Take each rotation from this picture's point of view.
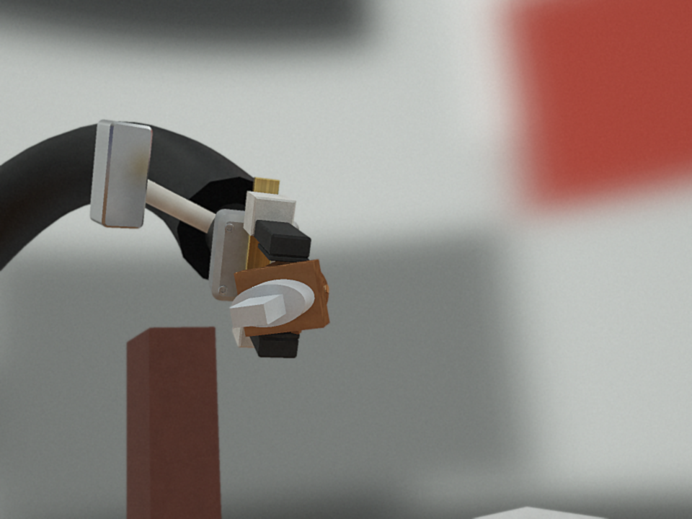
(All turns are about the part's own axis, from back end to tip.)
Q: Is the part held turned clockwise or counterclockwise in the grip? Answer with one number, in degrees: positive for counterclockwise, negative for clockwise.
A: 18
